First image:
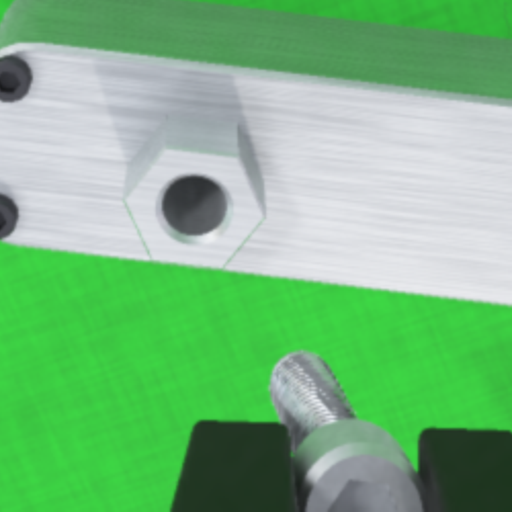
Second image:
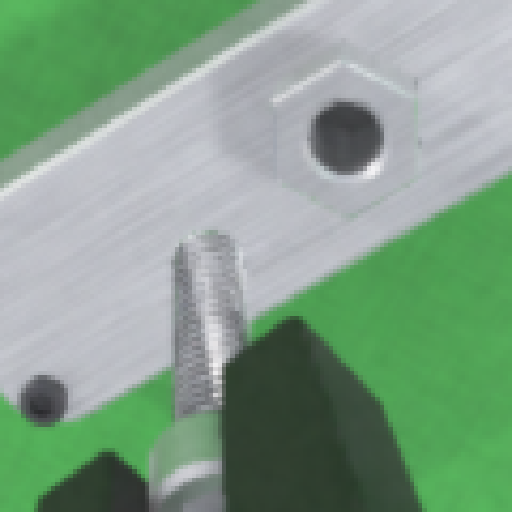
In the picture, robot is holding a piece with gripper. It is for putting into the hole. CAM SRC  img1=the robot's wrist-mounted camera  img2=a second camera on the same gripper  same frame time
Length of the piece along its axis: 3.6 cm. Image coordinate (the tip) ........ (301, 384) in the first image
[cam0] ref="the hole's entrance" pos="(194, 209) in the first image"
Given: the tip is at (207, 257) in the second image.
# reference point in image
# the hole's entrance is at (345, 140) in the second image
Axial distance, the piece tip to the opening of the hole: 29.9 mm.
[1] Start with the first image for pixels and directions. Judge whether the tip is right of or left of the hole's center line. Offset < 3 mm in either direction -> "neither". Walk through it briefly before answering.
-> Tip at (301, 384), hole at (194, 209)
Gap along the axis ≈ 29.9 mm
Pushed straight in, it lands at (287, 245)
Its miss has a component of 91.4 px right
Scale that way ≈ 7.0 px/mm
Offset = 91.4 / 7.0 = 13.1 mm
Answer: right

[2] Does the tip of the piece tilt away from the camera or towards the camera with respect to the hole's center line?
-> away

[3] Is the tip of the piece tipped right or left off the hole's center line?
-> left

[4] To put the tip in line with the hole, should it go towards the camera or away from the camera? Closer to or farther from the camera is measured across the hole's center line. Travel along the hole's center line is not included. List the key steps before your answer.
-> The first image: tip at (301, 384), hole at (194, 209)
The second image: tip at (207, 257), hole at (345, 140)
Let g be the gap along the axis, d the offset away from the first image's camera, and s the offset to the right in the first image
s ≈ 13.1 mm
In the first image it looks 19.2 mm out along the axis: 0.5 g + 0.87 d - 0.06 s = 19.2
In the second image it looks 14.1 mm out along the axis: 0.29 g - 0.64 d + 0.71 s = 14.1
Solving: g = 29.6 mm, d = 5.9 mm
Answer: towards
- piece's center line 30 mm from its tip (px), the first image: (351, 491)
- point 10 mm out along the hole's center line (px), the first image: (193, 248)
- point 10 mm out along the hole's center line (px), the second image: (342, 165)
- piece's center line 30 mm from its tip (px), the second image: (217, 468)
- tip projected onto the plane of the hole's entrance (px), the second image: (235, 170)

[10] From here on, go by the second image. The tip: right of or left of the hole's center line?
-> left

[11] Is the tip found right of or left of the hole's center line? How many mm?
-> left, 12.6 mm

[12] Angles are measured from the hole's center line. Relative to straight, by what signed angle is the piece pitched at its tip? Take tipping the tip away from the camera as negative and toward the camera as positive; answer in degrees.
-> +16°
